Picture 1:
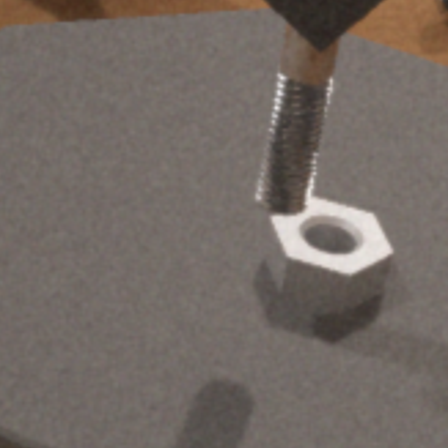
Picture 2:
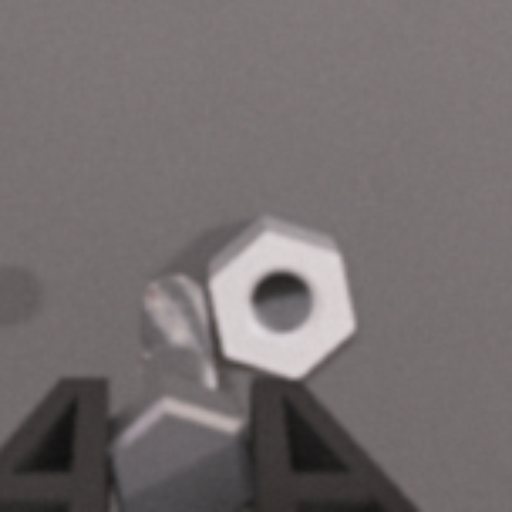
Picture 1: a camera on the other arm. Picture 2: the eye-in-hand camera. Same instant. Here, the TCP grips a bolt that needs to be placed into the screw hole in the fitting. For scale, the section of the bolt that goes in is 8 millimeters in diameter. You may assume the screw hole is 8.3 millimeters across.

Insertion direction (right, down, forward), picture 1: [-0.15, 0.91, 0.38]
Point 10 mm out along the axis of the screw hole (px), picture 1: [342, 180]
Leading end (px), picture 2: [174, 307]
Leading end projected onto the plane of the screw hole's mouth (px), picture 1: [268, 268]
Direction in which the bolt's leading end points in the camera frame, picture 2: [0.00, -0.05, 1.00]
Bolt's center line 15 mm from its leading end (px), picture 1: [297, 115]
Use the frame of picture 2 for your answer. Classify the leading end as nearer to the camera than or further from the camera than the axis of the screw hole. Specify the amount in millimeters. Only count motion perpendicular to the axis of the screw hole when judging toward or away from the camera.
6 mm nearer
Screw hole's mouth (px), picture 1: [331, 234]
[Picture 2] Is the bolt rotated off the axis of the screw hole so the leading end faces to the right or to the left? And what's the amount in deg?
0.0°
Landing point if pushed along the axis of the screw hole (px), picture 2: [173, 275]
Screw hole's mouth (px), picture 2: [282, 305]
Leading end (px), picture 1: [281, 201]
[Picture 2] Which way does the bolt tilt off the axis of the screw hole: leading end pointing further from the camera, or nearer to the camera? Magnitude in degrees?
0.0°
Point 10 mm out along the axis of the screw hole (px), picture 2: [289, 333]
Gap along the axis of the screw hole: 12 mm
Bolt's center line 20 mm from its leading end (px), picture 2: [177, 371]
